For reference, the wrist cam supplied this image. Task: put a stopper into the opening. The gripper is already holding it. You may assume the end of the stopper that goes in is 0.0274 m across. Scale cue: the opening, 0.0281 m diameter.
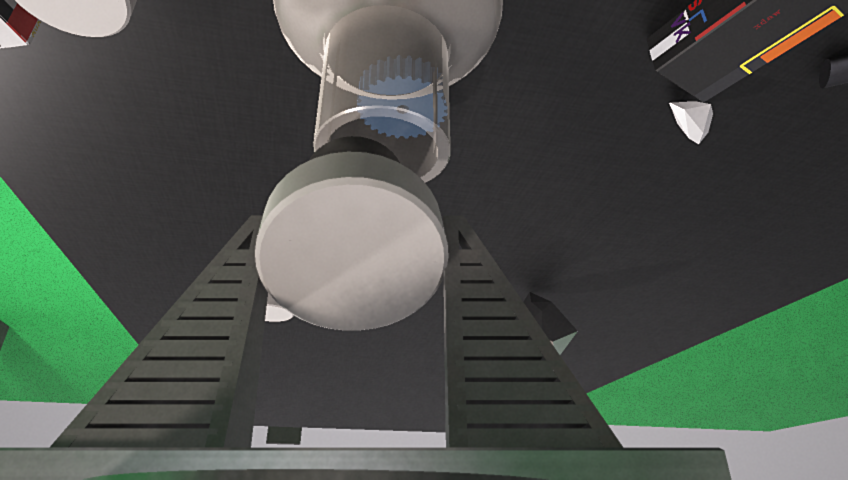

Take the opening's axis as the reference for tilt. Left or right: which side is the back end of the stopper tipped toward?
Right

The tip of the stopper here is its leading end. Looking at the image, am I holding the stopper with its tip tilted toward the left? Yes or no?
Yes

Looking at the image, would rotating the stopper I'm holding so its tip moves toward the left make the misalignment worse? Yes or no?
Yes

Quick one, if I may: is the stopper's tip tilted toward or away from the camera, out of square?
Away

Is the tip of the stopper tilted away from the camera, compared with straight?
Yes

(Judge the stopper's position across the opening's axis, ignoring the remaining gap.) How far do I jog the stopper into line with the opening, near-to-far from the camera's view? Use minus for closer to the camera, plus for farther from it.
-3.5 mm

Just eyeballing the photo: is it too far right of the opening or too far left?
It's too far left.
